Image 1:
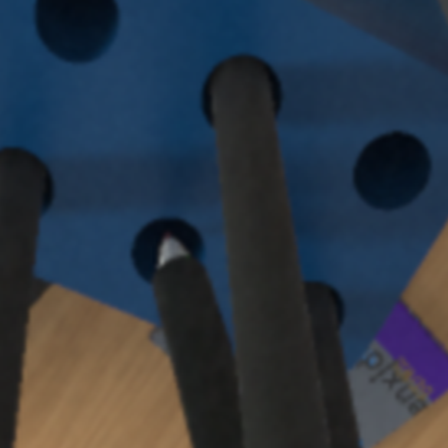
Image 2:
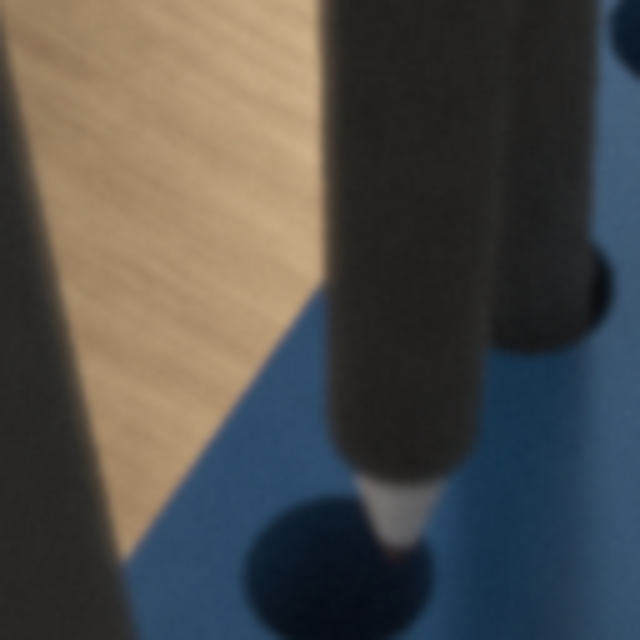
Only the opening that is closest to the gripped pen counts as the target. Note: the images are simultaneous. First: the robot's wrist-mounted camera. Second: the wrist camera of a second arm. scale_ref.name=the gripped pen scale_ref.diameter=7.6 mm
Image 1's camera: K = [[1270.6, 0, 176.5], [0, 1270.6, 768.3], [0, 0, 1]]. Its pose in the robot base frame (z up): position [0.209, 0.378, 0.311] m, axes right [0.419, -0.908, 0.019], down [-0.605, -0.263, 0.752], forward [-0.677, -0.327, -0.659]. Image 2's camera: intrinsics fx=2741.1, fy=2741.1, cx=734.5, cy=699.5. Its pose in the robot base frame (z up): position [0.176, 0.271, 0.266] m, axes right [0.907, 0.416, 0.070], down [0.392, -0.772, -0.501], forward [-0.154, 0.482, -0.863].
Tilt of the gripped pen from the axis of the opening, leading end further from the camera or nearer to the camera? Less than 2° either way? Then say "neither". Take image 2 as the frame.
further
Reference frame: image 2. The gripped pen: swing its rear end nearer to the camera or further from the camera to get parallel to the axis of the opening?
further
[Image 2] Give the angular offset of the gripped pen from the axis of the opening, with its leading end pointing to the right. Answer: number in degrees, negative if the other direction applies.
-2.3
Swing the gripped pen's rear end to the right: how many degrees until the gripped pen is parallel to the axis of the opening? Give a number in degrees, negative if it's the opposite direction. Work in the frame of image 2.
-2.3
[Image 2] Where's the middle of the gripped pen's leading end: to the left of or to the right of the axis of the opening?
right
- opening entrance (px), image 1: (168, 253)
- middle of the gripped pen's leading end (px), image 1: (167, 236)
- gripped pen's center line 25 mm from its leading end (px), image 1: (191, 319)
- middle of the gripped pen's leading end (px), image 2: (399, 557)
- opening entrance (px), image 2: (339, 574)
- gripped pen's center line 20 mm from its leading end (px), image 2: (404, 370)
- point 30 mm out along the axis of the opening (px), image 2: (304, 219)
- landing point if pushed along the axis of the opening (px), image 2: (400, 574)
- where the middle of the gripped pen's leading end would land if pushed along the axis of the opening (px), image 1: (167, 230)
